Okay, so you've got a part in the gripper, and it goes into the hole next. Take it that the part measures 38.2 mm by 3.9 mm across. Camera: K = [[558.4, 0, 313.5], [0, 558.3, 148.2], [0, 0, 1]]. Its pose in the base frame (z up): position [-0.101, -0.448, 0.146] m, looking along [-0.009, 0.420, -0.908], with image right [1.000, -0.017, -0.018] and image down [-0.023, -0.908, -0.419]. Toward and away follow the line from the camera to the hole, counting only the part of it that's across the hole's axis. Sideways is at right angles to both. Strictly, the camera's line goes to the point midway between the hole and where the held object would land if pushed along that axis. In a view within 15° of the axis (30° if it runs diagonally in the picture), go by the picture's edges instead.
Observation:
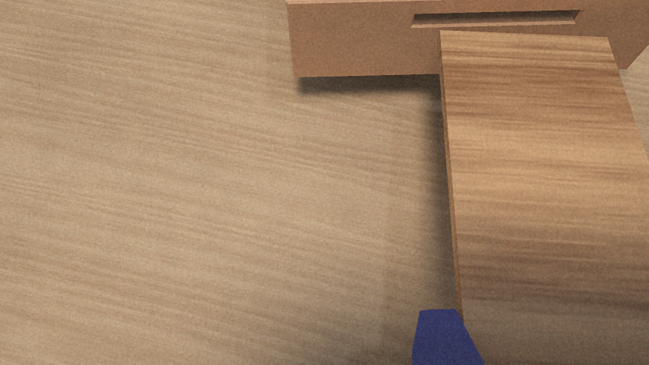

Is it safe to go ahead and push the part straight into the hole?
Not yet. Swing the part's back end 12.2 deg away from the camera, pivoting on its leading end. Shift the part 4.4 mm left and 3.8 mm toward the camera. Then push it straight in.

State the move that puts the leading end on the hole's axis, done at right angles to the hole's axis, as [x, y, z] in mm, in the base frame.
[-5.6, 0.0, 1.8]

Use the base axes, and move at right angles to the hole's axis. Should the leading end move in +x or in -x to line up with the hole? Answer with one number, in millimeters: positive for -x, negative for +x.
5.6

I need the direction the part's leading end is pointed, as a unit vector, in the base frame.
[0.09, 0.98, -0.19]

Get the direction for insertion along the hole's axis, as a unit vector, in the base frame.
[0.00, 1.00, 0.00]

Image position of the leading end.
(520, 39)

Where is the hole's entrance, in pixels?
(495, 18)

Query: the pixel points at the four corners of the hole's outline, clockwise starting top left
(415, 15), (581, 11), (574, 22), (412, 26)

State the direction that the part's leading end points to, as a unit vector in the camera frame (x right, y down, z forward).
[0.08, -0.81, 0.58]

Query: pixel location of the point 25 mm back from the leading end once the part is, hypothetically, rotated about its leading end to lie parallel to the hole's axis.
(540, 134)

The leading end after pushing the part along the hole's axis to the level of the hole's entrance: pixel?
(516, 23)
